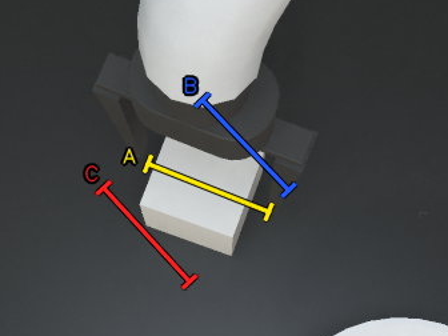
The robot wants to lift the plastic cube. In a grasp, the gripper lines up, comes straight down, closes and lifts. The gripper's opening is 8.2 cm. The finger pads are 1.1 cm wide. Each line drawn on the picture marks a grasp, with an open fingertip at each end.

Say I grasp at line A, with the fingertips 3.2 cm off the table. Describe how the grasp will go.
It's held firmly, and lifts cleanly.
